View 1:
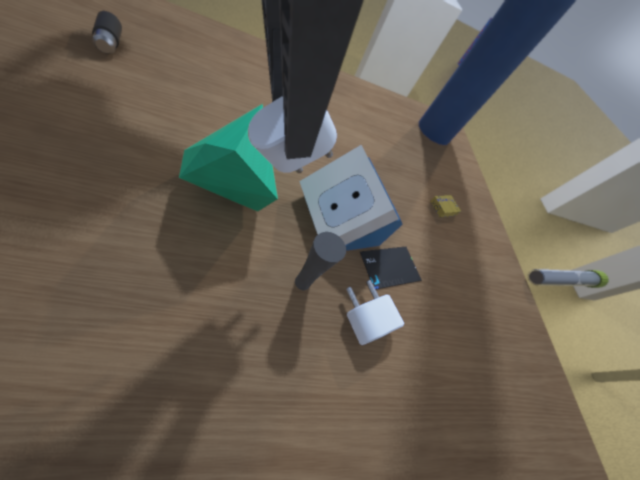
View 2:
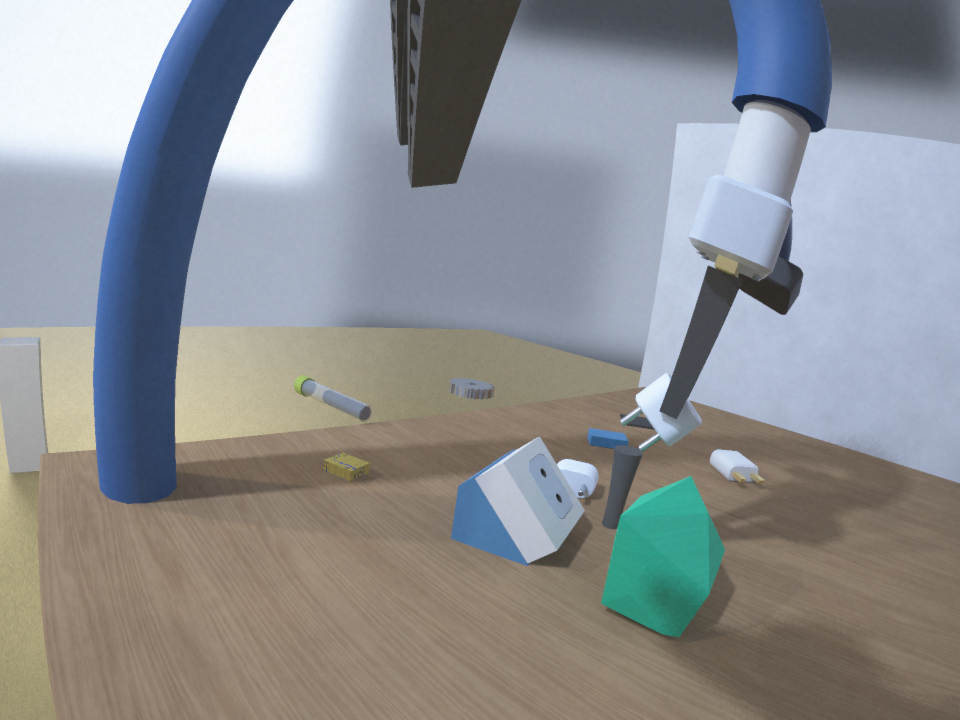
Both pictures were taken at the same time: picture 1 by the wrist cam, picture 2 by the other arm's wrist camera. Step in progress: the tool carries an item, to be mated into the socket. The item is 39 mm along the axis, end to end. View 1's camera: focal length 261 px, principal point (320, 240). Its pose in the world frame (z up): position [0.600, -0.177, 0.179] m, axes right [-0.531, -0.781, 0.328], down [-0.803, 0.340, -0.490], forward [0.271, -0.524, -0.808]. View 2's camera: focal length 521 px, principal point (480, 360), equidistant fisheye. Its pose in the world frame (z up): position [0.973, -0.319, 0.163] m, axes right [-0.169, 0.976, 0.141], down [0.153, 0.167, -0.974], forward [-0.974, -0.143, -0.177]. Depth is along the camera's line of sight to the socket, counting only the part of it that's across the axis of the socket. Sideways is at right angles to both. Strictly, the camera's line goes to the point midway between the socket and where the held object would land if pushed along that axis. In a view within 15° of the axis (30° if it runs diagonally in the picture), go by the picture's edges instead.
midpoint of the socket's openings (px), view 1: (344, 200)
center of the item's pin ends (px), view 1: (314, 162)
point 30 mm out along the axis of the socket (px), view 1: (329, 183)
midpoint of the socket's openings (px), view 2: (551, 485)
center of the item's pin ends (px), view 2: (631, 436)
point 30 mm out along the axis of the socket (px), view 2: (591, 463)
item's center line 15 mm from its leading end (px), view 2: (651, 421)
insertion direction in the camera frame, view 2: [-0.74, 0.53, 0.41]
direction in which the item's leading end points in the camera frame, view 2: [-0.72, 0.60, 0.35]
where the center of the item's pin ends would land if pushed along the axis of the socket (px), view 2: (551, 481)
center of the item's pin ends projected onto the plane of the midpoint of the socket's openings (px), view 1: (348, 202)
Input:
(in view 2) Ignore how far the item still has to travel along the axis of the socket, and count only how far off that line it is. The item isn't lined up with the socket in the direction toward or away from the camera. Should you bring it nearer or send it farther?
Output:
Nearer
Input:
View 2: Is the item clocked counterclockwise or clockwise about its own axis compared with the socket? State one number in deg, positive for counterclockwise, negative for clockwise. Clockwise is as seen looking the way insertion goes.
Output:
-1
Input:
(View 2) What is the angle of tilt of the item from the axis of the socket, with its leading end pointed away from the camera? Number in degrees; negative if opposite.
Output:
-3
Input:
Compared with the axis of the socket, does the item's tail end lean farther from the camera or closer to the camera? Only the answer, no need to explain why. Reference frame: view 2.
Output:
farther
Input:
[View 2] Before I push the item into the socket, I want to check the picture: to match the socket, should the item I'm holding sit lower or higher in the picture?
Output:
lower
